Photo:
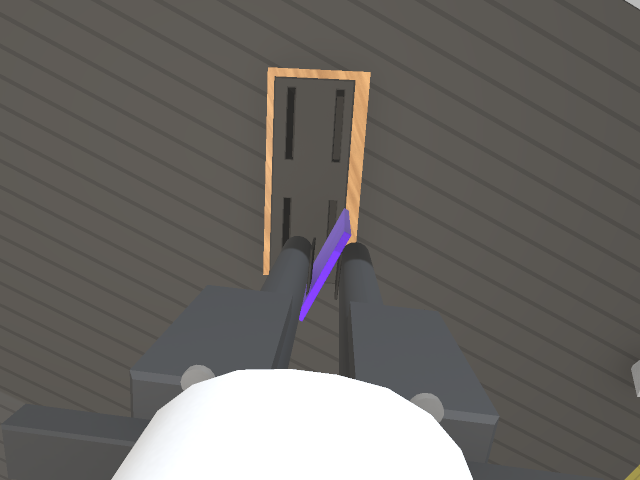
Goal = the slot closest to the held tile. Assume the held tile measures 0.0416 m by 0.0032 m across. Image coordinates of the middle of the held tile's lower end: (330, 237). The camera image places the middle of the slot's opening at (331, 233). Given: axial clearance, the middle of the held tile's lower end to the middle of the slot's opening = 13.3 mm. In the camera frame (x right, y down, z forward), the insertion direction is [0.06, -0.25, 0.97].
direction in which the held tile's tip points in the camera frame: [0.08, -0.18, 0.98]
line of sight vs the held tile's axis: 10.4°
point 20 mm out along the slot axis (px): (330, 240)
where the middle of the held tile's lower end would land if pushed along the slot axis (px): (330, 233)
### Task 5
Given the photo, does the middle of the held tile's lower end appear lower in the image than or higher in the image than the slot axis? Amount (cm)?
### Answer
0.01 cm higher
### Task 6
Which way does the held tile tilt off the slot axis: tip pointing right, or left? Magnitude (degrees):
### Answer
0.9° right
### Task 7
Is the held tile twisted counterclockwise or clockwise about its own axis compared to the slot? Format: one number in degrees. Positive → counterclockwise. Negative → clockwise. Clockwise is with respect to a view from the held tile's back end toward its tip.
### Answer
-24.9
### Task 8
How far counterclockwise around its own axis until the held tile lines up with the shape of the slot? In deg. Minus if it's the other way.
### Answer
24.9
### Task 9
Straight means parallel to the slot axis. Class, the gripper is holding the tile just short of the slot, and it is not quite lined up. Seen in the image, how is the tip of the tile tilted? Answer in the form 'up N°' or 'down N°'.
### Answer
down 3.9°
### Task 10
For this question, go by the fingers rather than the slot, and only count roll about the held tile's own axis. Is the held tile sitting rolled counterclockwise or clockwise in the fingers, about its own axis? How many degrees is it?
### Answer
22.5° clockwise
